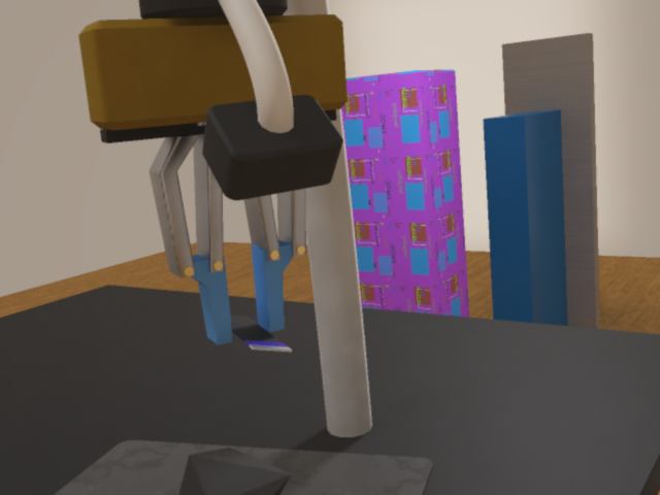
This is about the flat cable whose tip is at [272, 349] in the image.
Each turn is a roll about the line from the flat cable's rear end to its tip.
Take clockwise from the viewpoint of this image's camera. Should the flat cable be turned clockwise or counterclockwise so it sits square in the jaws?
Counterclockwise
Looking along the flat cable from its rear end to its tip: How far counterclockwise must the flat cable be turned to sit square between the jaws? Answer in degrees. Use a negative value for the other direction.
-18
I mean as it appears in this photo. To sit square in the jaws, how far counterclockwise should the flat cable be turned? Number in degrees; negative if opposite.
18
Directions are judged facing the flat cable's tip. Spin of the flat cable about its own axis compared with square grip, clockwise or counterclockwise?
Clockwise
